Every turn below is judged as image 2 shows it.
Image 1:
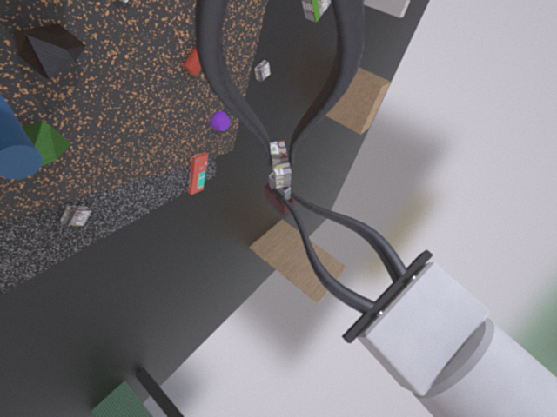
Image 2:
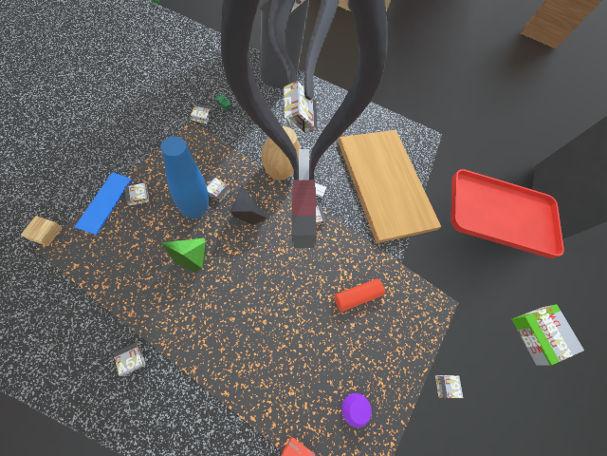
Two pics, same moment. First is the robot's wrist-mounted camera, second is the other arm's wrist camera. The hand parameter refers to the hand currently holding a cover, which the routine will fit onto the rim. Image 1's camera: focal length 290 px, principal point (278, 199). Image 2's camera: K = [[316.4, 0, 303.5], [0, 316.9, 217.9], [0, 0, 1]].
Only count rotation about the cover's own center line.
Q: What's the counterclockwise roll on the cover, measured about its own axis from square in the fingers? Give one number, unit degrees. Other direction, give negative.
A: -10.9
